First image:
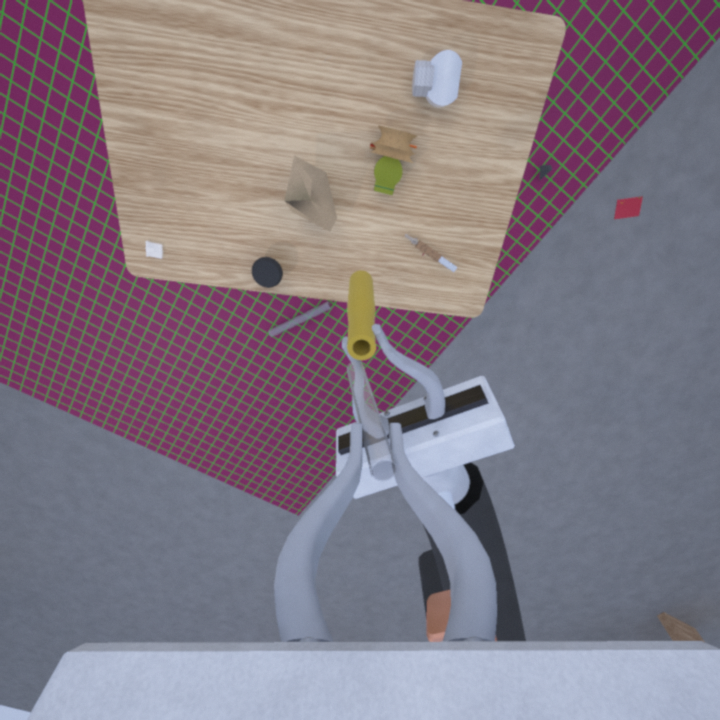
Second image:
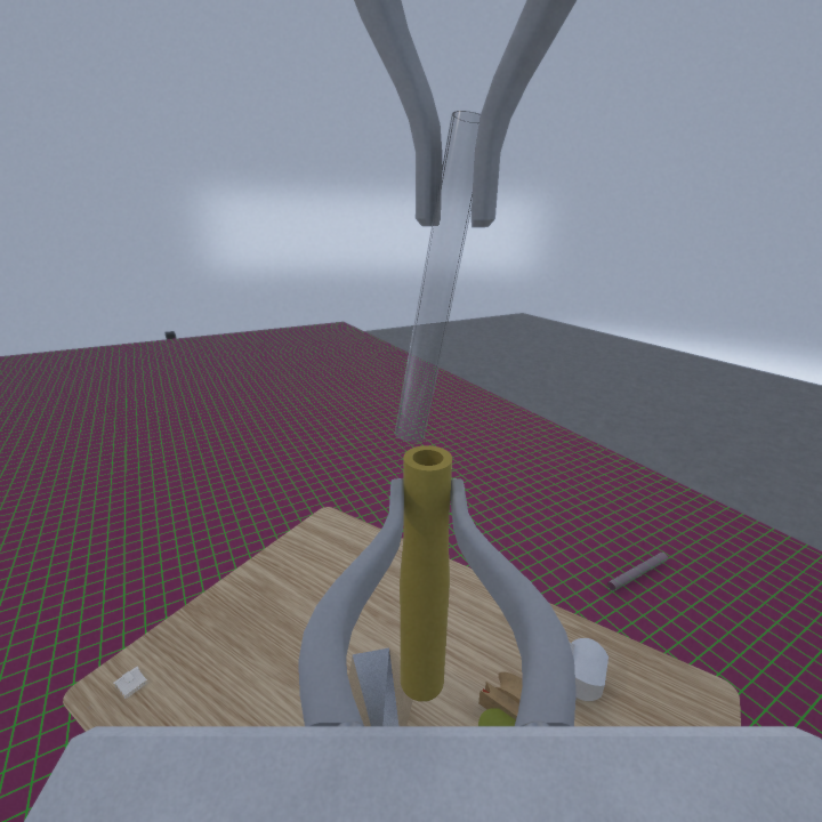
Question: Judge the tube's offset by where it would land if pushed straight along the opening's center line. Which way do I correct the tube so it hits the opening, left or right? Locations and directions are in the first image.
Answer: right
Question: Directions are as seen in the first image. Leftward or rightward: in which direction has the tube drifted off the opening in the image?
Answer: Leftward
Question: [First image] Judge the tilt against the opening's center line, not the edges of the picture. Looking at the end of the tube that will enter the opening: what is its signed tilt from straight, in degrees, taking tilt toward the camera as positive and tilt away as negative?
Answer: -8°
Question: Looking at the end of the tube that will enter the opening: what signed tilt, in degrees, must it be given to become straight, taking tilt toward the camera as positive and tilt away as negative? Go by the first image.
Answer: 8°
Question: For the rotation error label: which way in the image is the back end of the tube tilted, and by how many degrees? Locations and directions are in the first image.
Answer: Right, 7°
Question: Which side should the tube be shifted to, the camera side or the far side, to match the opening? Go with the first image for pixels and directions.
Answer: The camera side, 7.9 mm.
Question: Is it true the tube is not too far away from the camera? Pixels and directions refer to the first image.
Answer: No
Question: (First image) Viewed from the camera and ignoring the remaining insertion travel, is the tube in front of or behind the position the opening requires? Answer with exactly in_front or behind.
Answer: behind
